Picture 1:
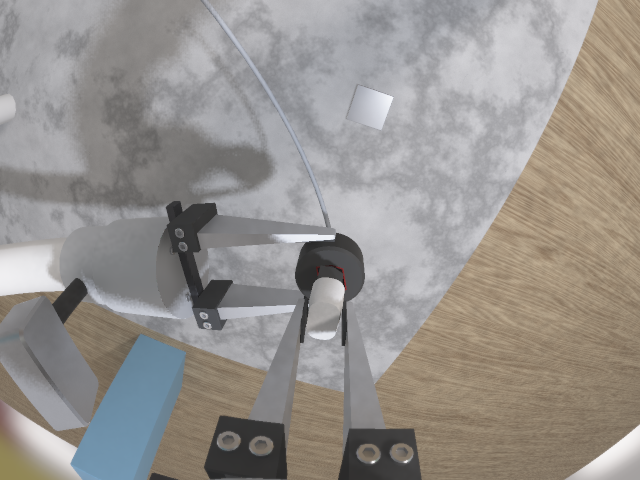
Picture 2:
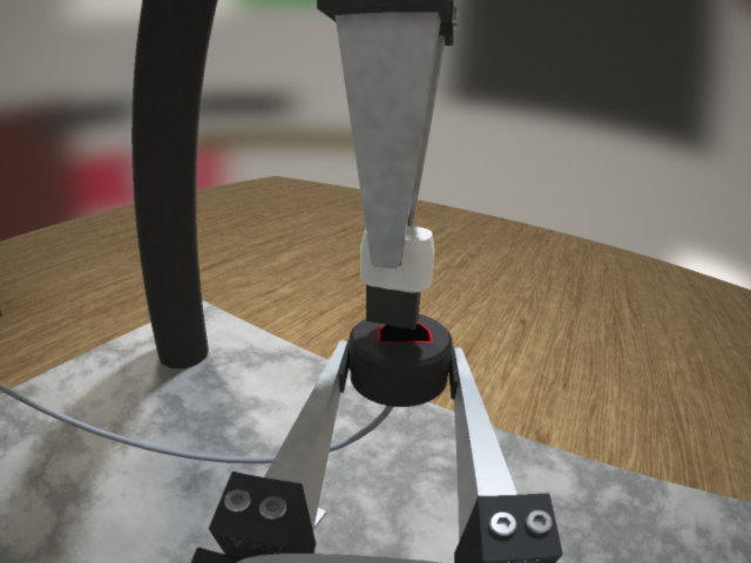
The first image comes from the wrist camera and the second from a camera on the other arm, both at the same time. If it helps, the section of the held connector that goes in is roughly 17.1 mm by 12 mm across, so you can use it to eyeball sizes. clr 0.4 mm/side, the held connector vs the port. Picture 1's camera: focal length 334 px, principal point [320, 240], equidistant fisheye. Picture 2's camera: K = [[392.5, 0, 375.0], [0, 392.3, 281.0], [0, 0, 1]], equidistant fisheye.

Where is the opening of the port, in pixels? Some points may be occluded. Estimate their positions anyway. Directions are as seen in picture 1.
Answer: [332, 280]
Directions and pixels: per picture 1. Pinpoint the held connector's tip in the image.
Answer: [329, 281]
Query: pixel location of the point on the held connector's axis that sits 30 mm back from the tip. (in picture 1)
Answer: [323, 318]
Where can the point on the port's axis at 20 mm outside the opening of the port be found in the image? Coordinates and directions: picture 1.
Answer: [330, 303]
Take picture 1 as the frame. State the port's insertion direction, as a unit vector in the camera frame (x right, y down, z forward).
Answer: [0.07, -0.44, 0.90]
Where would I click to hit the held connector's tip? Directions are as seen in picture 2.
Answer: [394, 316]
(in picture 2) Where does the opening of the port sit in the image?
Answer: [404, 332]
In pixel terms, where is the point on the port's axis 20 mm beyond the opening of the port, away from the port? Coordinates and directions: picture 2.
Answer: [407, 281]
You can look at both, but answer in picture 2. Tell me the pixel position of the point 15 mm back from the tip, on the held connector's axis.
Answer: [396, 279]
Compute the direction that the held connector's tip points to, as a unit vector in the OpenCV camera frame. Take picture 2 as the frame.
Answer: [-0.02, 0.89, 0.45]
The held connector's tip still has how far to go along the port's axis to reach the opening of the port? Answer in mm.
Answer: 6.5 mm
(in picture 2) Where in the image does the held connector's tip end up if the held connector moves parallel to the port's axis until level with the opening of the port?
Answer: [393, 332]
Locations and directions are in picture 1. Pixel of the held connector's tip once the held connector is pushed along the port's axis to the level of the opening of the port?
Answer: [330, 274]
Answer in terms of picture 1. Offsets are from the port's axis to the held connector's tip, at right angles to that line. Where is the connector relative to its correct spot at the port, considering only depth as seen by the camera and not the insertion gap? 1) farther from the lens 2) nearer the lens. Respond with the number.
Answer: 2
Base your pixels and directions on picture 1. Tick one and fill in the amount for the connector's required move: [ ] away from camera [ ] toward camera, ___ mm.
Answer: Away from camera, 3.8 mm
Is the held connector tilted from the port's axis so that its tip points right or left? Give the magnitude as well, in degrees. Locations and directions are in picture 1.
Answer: right, 3°
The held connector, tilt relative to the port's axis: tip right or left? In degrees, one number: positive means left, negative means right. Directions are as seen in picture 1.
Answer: -3
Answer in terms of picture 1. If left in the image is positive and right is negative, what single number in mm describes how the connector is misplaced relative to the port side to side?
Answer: +1.1 mm
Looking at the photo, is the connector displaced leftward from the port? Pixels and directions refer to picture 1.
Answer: Yes
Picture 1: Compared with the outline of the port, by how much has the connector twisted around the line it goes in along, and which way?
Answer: Clockwise, 18°.
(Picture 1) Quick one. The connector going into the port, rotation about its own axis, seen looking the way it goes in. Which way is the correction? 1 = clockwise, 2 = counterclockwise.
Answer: 2
